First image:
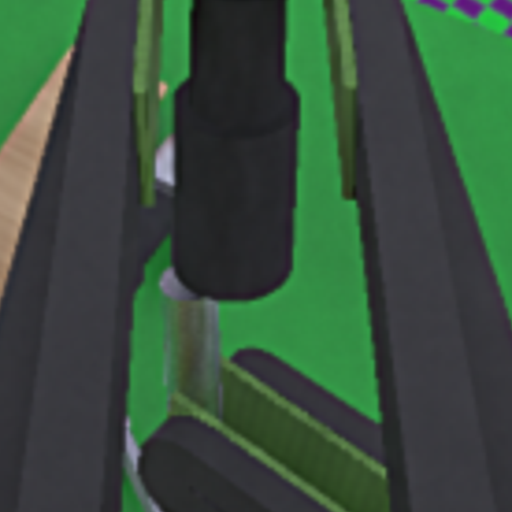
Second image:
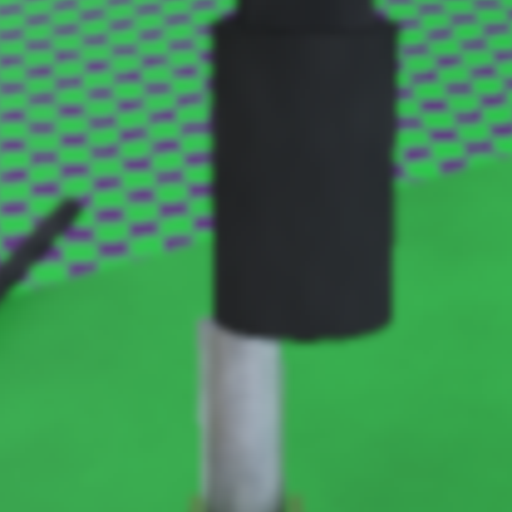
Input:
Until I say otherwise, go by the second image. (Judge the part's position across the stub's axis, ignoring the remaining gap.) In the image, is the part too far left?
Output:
No
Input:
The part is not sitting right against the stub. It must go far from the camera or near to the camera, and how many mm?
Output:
Far from the camera, by 2.7 mm.
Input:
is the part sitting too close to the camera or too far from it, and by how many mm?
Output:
too close to the camera, 2.7 mm
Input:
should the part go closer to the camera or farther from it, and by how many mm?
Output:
farther from the camera, 2.7 mm
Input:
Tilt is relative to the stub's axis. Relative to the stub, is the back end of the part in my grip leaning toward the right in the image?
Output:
Yes
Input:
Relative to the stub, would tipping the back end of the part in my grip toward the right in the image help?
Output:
No
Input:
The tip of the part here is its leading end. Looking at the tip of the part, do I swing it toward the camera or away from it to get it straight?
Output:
Toward
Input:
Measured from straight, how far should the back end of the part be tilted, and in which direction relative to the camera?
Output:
2°, away from the camera
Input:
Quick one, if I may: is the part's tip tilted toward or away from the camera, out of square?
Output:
Away
